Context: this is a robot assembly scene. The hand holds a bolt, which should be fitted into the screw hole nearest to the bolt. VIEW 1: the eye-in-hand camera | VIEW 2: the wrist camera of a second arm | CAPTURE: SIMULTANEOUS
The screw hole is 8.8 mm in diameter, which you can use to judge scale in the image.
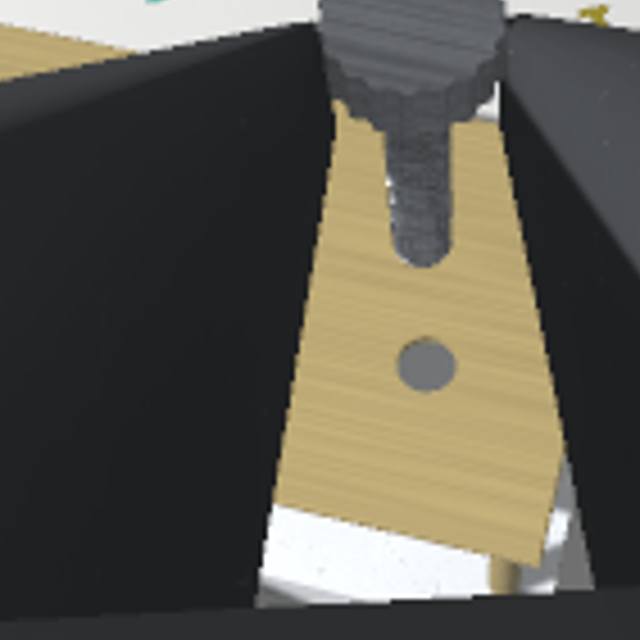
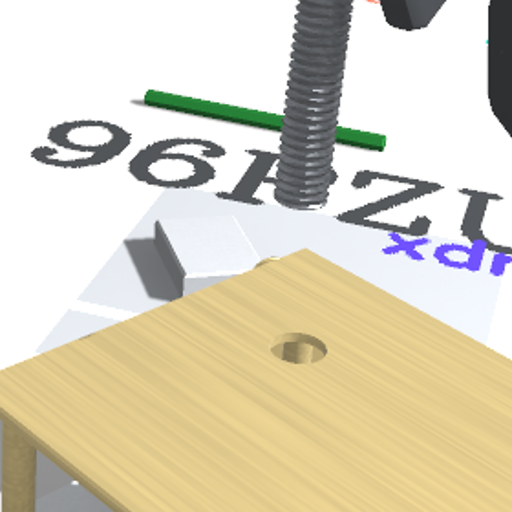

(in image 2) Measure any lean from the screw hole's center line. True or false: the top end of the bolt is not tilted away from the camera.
False
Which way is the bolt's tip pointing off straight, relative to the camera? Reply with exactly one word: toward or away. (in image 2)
toward
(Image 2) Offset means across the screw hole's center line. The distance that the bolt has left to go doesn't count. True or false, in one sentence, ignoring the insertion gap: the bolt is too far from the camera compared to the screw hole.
False, it is not too far from the camera.
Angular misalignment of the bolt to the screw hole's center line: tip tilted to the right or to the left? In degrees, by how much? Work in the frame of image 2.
1° left
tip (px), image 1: (422, 242)
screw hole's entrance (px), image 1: (426, 363)
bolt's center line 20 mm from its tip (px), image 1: (418, 162)
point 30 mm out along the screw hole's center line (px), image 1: (421, 258)
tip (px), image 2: (300, 200)
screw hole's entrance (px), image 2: (298, 348)
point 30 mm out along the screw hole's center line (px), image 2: (317, 168)
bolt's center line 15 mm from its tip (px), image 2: (312, 100)
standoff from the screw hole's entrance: 27 mm
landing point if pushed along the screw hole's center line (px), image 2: (283, 360)
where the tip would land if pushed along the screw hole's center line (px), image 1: (426, 336)
